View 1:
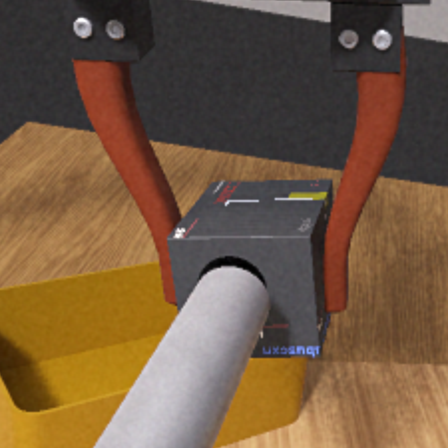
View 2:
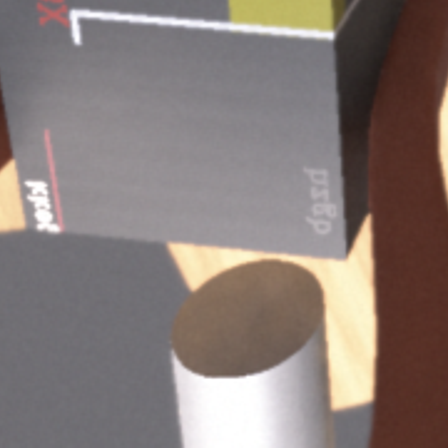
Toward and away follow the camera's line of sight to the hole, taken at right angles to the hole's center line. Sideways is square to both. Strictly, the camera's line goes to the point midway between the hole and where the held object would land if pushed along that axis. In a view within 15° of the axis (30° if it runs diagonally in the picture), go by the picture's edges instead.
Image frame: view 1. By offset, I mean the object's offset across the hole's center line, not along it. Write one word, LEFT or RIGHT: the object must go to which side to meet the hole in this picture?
LEFT
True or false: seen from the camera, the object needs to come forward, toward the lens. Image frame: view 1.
False
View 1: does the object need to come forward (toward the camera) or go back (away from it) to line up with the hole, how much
back, 7.5 mm
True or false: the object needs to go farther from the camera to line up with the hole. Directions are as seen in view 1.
True
